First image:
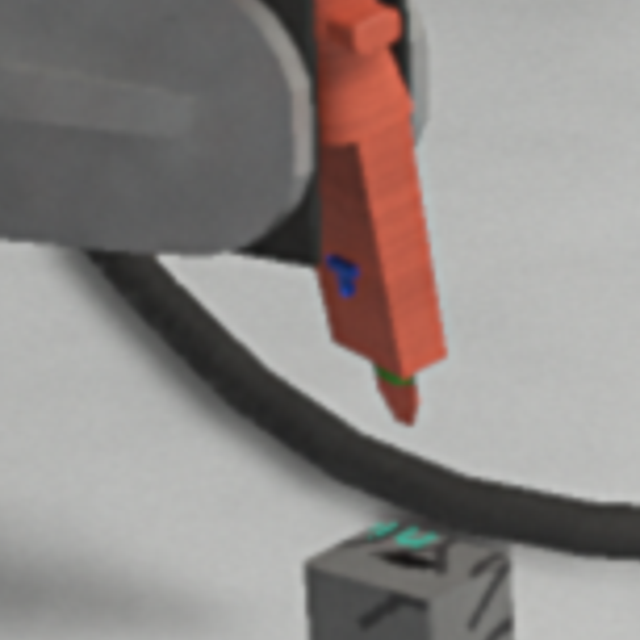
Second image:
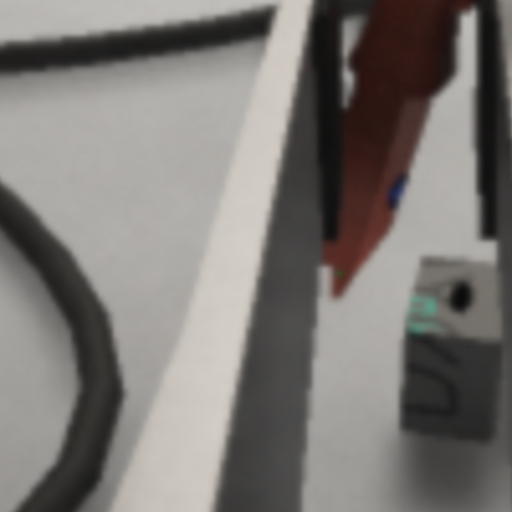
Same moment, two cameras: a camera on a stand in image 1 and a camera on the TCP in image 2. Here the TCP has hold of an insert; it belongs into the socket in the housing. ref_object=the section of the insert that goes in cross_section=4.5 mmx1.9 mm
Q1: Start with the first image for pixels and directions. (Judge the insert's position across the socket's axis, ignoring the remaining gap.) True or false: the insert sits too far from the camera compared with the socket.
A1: True
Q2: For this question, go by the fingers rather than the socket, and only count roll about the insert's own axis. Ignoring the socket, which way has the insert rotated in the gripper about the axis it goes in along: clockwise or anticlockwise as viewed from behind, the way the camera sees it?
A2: clockwise
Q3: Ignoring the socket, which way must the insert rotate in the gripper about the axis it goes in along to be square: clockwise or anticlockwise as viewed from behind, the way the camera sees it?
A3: anticlockwise
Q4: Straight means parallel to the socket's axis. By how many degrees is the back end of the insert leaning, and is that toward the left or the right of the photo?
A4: 7°, toward the left.
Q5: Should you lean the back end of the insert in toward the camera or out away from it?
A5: away
